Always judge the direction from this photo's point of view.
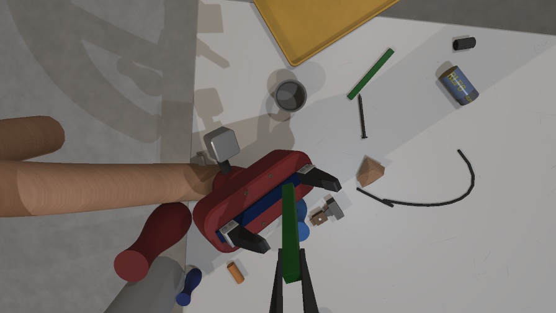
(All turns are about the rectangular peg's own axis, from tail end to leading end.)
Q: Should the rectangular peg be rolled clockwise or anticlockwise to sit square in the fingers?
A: clockwise
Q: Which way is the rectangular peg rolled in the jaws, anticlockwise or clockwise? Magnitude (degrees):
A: anticlockwise, 19°
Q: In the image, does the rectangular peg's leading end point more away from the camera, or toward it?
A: away
